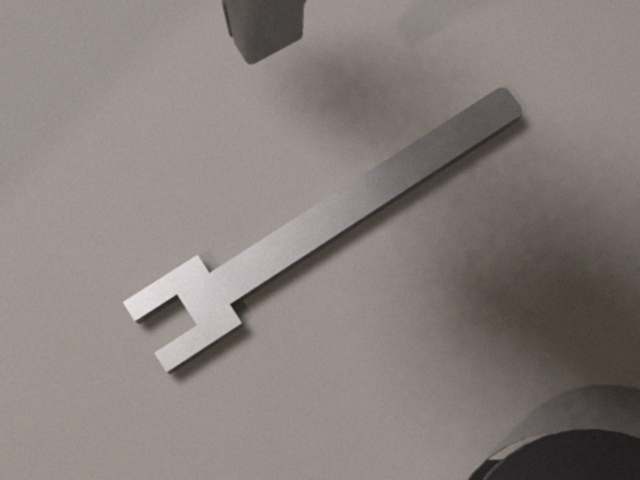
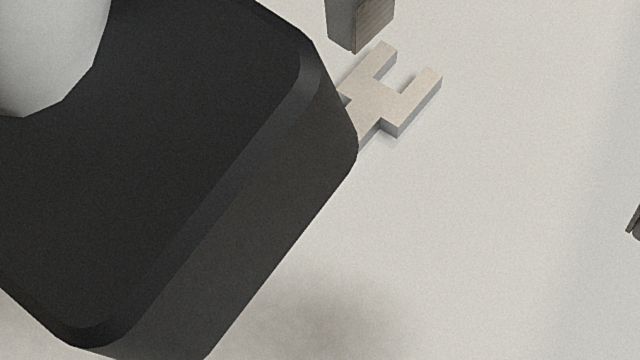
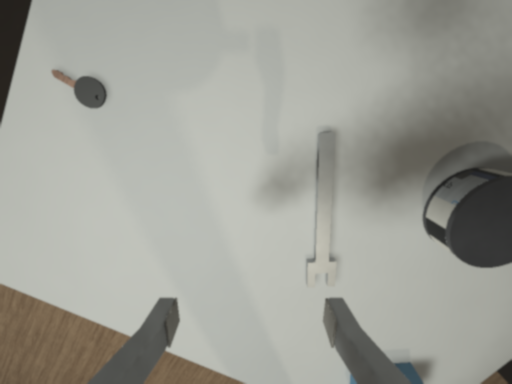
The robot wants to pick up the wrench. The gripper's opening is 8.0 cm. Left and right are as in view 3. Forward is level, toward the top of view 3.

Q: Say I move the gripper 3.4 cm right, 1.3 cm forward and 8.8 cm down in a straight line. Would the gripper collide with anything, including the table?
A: No
